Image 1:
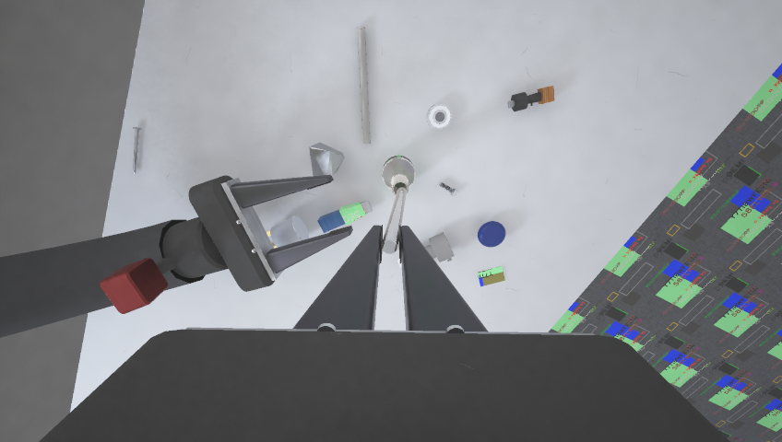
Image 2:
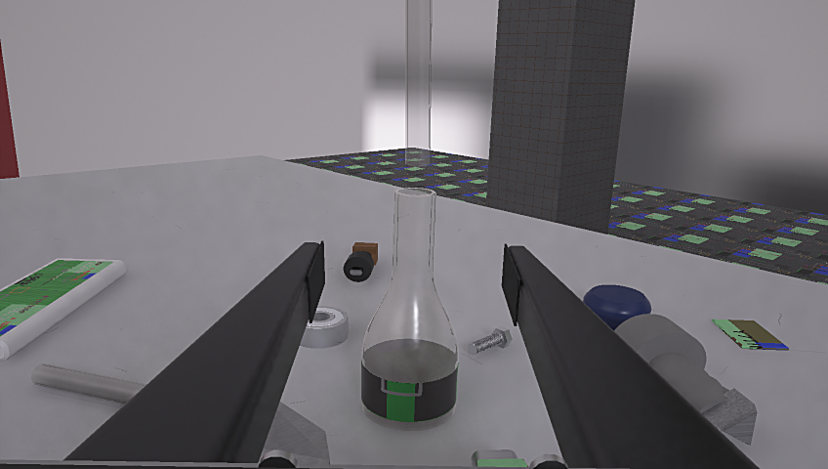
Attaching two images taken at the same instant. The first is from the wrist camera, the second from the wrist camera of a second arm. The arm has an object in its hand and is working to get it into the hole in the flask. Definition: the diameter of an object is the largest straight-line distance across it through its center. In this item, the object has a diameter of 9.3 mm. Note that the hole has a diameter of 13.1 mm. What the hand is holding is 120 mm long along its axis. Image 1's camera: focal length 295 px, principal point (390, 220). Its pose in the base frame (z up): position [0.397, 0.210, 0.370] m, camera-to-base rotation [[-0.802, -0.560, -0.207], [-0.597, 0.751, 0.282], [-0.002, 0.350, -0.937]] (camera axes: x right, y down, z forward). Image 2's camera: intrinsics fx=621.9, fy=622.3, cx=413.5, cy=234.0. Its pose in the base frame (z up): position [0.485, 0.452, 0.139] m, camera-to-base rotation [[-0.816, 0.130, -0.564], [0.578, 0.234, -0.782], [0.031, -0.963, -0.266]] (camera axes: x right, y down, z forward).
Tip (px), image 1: (401, 192)
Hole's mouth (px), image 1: (400, 188)
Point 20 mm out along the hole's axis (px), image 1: (400, 194)
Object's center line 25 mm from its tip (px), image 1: (400, 199)
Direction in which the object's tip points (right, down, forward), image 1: [0.09, -0.35, 0.93]
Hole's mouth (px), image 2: (415, 191)
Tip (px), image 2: (418, 163)
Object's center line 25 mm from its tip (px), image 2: (418, 97)
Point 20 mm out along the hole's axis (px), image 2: (416, 139)
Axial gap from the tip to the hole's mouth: 0.011 m
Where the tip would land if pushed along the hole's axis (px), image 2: (417, 191)
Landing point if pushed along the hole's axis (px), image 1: (401, 189)

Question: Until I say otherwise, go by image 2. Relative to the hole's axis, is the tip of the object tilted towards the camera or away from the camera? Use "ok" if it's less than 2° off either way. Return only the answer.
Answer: Away

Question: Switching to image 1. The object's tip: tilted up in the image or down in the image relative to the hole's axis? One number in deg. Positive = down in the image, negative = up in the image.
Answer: 0
